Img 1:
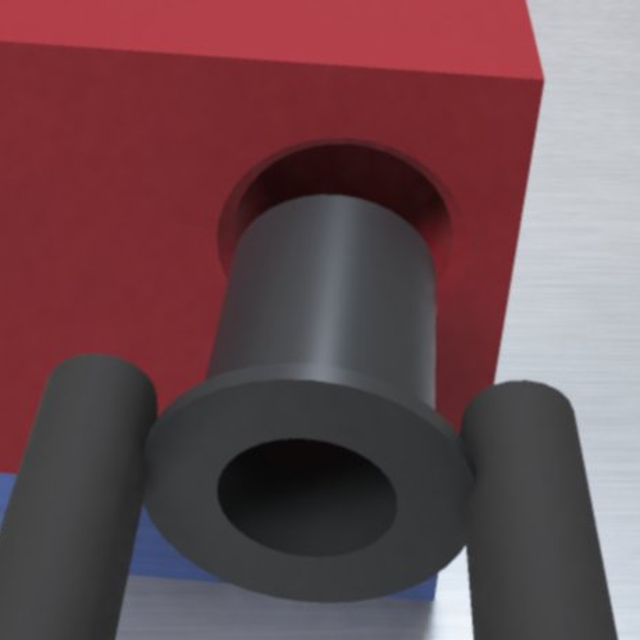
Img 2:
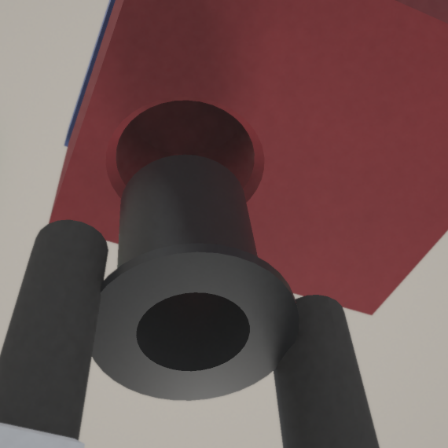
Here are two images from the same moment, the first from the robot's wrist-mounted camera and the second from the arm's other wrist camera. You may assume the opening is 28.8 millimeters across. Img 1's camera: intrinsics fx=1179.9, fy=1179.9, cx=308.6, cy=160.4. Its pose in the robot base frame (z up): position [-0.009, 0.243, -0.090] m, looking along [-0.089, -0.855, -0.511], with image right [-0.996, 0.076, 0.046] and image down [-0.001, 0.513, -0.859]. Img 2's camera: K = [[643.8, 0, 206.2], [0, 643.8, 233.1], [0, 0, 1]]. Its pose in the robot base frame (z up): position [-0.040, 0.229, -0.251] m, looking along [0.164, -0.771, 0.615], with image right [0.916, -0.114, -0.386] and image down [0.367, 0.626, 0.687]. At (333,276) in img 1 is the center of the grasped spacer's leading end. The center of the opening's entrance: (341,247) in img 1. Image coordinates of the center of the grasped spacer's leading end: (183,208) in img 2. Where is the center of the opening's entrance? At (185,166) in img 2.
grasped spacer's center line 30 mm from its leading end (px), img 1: (309,473)
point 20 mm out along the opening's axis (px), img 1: (334,346)
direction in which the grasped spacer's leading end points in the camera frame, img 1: [0.10, -0.58, 0.81]
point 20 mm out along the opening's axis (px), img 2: (184,231)
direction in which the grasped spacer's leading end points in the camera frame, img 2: [-0.07, -0.62, 0.78]
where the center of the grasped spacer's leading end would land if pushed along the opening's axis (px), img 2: (183,177)
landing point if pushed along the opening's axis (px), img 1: (337,229)

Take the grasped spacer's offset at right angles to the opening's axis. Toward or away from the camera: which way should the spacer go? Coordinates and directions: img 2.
Toward the camera

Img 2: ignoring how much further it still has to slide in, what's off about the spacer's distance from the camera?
it's too far

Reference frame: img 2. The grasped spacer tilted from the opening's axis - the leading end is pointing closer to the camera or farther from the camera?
farther

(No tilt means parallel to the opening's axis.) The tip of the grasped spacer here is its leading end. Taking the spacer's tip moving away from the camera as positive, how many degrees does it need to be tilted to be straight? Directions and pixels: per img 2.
-4°

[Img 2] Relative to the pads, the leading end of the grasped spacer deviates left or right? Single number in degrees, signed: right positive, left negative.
-3

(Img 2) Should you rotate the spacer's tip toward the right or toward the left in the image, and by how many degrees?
Toward the right, 3°
